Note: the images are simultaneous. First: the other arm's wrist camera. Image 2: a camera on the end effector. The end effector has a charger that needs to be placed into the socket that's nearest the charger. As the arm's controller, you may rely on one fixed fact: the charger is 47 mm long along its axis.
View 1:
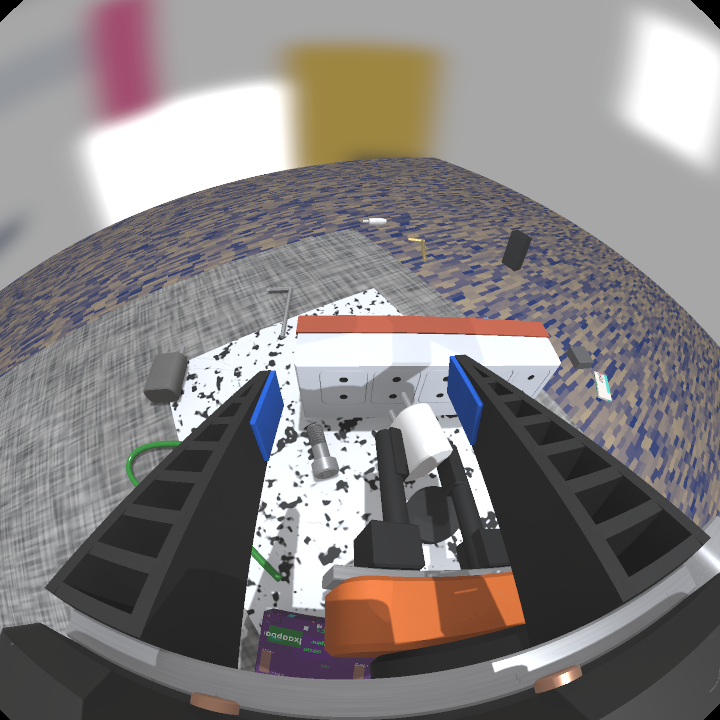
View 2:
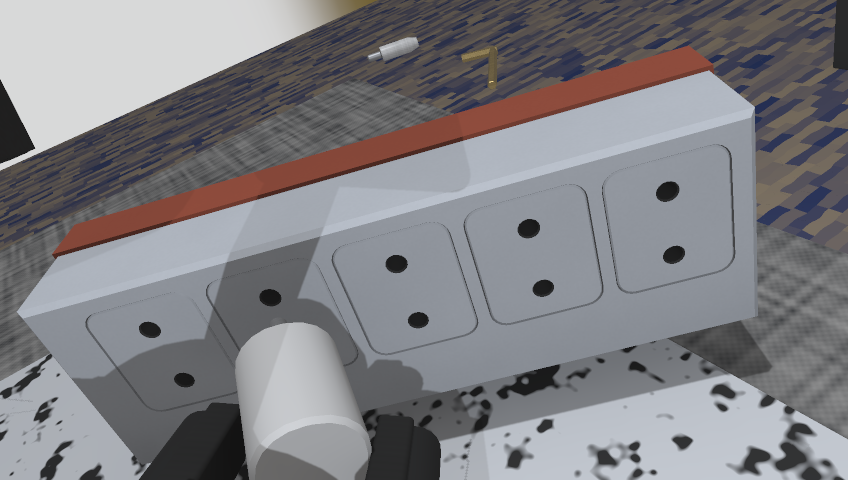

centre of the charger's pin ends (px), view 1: x=396, y=402
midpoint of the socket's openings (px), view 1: x=394, y=388
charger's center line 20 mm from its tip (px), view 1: x=408, y=428
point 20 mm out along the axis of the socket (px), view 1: x=398, y=414
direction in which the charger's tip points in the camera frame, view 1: [-0.32, -0.74, 0.60]
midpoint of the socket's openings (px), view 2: x=285, y=325
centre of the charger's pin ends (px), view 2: x=281, y=355
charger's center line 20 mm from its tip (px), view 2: x=293, y=407
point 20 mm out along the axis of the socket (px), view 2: x=273, y=380
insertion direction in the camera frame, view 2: [-0.05, -0.54, 0.84]
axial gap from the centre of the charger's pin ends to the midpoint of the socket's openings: 10 mm
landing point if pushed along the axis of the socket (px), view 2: x=286, y=328
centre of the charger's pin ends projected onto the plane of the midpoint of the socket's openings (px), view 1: x=394, y=389
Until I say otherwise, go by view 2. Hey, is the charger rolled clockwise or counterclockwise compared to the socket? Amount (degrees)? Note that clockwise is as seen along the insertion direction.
18° clockwise
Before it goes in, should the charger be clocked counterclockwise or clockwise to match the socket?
counterclockwise
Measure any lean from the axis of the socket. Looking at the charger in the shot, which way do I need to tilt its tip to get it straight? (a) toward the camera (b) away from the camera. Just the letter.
a
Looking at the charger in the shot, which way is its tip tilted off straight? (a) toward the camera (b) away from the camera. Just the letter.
b
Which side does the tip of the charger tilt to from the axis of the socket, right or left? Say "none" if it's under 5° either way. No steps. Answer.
left
